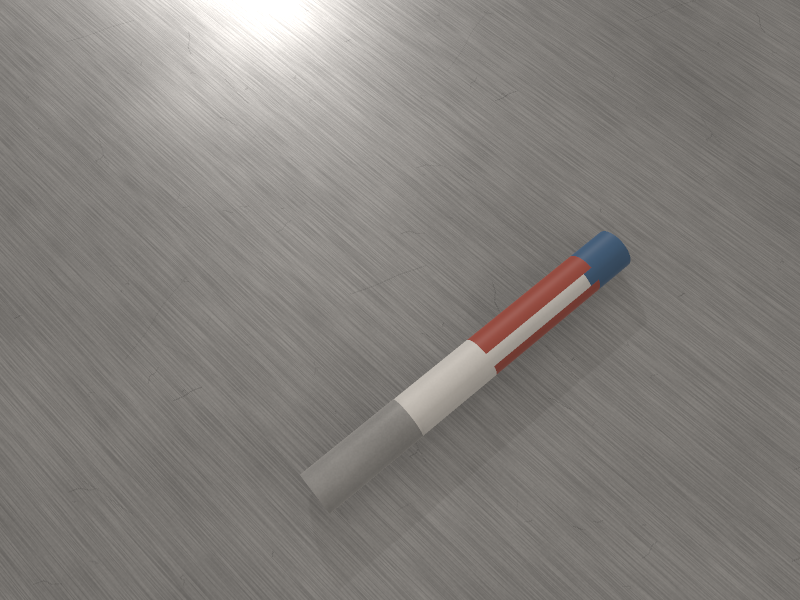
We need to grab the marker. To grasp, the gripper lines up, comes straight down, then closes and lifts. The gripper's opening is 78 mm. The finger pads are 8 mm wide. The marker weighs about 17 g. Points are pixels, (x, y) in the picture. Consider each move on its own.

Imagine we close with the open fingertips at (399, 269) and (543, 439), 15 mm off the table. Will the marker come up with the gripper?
No

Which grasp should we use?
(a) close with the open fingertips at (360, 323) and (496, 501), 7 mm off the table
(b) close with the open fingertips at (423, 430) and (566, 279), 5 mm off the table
(a)

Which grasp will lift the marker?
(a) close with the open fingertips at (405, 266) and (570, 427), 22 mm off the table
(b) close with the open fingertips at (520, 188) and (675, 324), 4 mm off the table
(b)

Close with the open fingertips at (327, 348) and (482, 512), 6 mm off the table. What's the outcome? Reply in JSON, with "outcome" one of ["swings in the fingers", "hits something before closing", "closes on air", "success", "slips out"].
{"outcome": "success"}
